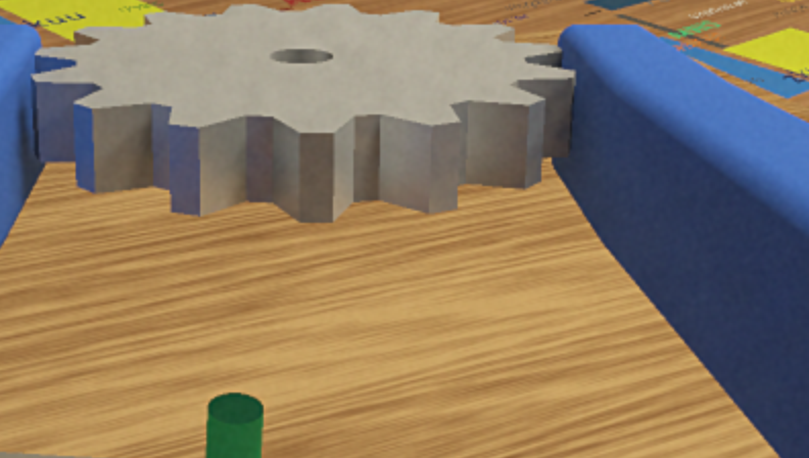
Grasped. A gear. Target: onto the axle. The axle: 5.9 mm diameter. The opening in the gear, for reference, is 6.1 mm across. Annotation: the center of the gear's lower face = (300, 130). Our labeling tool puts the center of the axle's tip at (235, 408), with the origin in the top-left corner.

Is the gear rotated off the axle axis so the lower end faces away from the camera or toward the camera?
toward
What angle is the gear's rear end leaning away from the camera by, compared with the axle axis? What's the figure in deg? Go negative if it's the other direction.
5
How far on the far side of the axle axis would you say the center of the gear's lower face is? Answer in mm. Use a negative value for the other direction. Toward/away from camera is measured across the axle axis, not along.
0
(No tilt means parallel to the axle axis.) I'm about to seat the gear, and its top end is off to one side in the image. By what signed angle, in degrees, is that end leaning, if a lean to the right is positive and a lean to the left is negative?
-3°
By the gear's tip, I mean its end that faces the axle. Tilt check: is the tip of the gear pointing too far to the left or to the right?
right
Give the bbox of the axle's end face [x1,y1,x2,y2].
[207, 392, 263, 424]
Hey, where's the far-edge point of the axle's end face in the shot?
(236, 392)
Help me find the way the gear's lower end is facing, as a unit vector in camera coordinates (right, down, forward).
[0.00, 0.96, 0.27]
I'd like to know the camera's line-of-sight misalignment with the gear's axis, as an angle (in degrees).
74°
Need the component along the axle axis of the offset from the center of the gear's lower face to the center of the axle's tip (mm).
31 mm
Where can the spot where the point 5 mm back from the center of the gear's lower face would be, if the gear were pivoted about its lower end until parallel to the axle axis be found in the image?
(303, 81)
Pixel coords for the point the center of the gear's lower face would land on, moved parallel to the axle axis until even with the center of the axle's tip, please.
(283, 411)
